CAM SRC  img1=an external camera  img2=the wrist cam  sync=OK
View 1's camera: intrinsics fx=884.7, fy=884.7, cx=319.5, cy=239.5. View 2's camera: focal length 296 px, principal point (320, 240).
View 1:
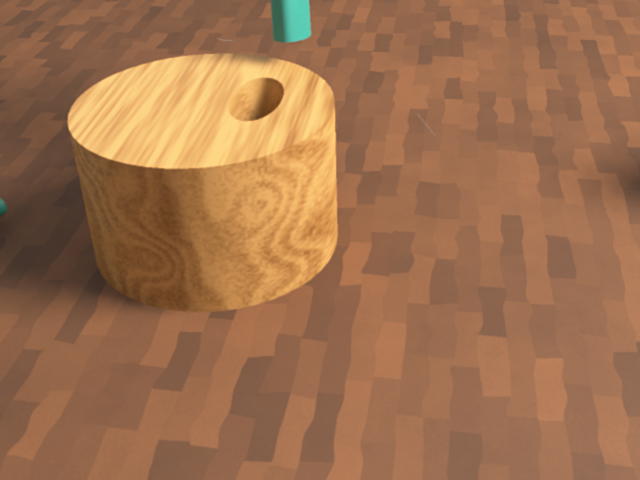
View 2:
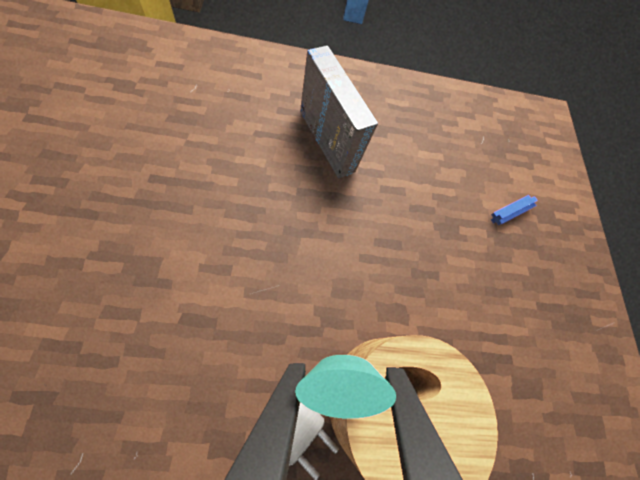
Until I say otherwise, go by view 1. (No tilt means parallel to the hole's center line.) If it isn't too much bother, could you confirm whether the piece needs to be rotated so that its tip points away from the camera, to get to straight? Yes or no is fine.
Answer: Yes

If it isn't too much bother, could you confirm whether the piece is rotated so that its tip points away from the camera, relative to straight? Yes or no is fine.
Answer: No

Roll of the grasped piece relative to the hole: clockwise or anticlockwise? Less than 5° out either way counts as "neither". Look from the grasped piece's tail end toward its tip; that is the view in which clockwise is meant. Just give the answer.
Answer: neither

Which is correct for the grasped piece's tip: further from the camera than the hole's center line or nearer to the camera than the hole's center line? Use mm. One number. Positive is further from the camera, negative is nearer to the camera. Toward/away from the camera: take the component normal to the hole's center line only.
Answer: 40.8

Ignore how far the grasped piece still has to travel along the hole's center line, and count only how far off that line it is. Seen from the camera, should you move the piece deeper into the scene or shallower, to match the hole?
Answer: Shallower
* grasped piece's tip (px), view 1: (292, 36)
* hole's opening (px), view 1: (256, 98)
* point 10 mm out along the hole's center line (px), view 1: (254, 71)
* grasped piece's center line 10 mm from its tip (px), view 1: (290, 9)
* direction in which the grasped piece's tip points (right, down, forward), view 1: [0.06, 0.94, 0.35]
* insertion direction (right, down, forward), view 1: [0.03, 0.83, 0.56]
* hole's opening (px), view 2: (413, 383)
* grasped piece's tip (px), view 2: (345, 367)
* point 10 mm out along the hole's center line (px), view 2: (420, 385)
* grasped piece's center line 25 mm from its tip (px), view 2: (345, 373)
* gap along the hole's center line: 6.2 mm
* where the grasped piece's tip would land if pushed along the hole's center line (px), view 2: (342, 367)
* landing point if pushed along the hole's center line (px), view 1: (293, 51)

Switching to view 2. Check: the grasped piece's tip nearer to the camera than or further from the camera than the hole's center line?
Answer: nearer

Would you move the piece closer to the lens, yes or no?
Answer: No
